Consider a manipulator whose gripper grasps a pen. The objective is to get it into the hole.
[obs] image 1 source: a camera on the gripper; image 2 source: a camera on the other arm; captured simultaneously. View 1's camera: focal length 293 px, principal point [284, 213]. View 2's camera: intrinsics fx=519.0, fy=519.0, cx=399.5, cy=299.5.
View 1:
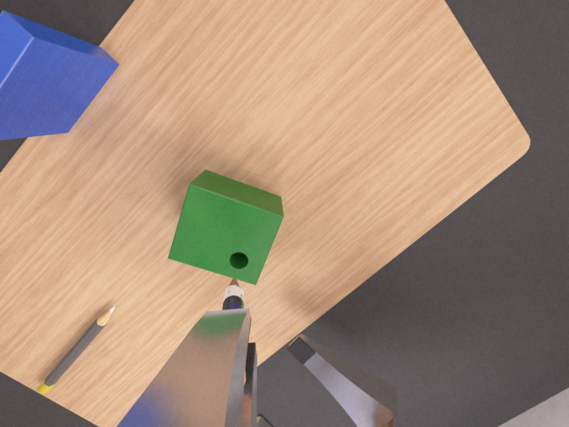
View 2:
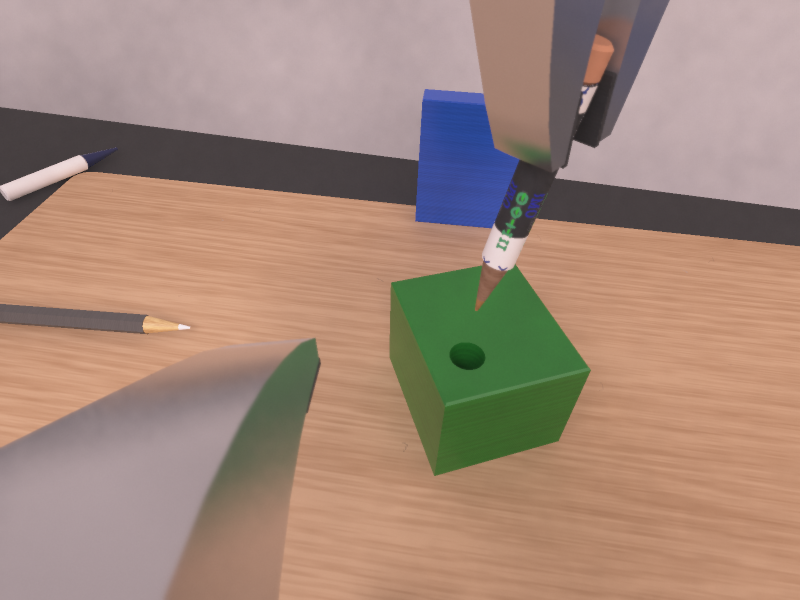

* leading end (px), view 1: [234, 277]
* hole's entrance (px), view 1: [238, 260]
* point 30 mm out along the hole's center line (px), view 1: [234, 283]
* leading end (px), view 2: [476, 310]
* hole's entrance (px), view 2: [467, 355]
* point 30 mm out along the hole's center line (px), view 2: [477, 299]
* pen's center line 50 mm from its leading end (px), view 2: [528, 187]
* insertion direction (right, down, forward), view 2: [-0.03, 0.72, 0.70]
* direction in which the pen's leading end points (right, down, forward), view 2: [-0.20, 0.70, 0.68]
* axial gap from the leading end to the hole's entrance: 23.8 mm
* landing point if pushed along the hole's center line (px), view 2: [468, 354]
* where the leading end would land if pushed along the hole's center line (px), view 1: [238, 259]
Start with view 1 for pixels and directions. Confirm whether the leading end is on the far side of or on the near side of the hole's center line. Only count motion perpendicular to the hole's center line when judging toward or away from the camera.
near side
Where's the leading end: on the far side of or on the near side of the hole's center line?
near side
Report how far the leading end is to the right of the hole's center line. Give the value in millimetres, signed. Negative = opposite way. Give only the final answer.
-0.6
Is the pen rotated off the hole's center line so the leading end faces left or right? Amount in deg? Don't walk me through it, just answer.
left, 4°
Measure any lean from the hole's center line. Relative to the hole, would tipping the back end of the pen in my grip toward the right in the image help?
No
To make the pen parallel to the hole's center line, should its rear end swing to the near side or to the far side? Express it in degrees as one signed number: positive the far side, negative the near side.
9
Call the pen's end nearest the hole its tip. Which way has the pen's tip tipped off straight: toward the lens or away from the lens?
Away from the lens, by 9°.
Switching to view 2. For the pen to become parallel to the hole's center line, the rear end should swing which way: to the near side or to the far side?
near side
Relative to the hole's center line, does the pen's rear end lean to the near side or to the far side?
far side
